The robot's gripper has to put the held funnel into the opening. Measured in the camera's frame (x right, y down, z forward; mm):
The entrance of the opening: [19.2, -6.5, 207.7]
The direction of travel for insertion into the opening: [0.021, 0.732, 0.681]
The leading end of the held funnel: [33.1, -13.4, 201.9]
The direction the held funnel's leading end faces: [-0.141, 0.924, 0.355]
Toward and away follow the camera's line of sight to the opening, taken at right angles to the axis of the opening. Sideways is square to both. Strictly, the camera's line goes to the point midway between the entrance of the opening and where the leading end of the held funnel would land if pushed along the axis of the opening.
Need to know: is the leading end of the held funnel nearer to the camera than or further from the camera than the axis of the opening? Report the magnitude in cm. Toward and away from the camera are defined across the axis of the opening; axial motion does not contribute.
further, 0.2 cm
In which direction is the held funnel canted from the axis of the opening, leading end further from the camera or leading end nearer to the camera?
nearer
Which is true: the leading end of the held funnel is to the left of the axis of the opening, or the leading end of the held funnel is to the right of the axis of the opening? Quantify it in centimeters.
right, 1.4 cm
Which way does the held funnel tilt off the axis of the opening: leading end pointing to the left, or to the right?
left
